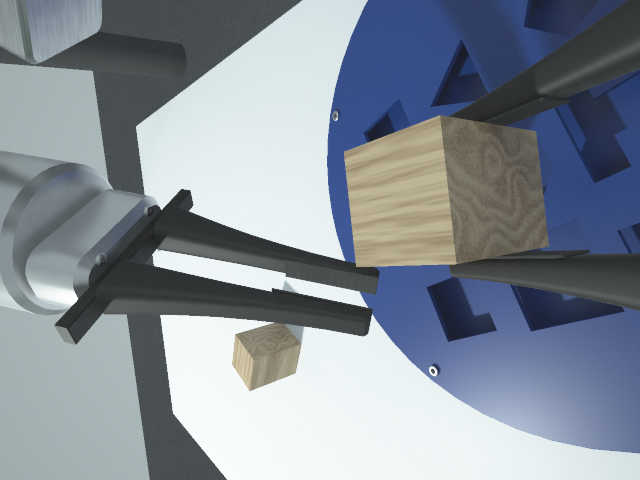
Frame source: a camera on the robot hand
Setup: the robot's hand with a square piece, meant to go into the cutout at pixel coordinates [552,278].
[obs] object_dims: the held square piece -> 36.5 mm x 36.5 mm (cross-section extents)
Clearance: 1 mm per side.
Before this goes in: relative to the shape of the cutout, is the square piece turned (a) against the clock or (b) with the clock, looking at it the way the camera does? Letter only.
b
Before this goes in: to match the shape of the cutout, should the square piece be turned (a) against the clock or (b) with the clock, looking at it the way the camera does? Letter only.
a
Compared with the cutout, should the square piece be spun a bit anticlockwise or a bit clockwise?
anticlockwise
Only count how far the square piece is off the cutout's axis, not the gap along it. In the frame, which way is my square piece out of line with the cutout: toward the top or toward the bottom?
top
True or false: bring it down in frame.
True
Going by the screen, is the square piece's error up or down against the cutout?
The error is up on the screen.
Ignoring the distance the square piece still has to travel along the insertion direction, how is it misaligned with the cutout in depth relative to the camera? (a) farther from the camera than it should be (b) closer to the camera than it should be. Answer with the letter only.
b
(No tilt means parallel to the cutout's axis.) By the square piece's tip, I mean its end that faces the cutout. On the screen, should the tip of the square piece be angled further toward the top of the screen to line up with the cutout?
Yes
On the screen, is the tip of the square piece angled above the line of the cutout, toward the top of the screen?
No
